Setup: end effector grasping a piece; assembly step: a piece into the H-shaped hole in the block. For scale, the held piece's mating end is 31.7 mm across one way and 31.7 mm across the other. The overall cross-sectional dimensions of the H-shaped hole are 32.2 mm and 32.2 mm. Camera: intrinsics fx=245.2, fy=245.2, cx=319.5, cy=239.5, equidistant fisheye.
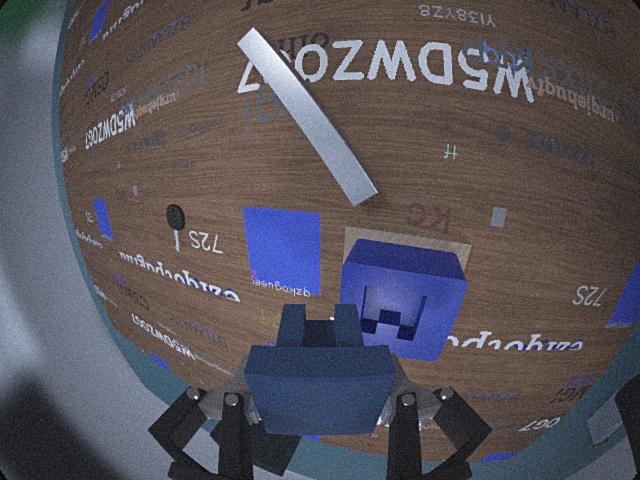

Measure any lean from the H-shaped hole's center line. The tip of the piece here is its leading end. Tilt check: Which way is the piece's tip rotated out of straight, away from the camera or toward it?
The tip is rotated 3° away from the camera.

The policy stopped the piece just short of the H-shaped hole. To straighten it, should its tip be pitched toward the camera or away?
Its tip should be pitched toward the camera.

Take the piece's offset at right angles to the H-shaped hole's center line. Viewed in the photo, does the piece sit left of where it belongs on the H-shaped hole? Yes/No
Yes

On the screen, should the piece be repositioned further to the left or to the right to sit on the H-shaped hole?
It should be repositioned further to the right.

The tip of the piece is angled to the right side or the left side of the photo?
It is angled to the left side.

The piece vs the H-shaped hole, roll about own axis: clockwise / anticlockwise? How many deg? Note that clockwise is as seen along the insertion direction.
anticlockwise, 1 degree

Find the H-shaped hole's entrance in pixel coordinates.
[390, 315]

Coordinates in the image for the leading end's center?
[319, 330]

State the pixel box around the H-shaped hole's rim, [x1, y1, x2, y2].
[358, 286, 426, 340]

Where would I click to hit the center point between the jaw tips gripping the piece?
[320, 363]

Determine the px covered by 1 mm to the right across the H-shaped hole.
1.8

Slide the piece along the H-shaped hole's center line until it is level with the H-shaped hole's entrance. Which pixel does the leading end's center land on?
[334, 302]
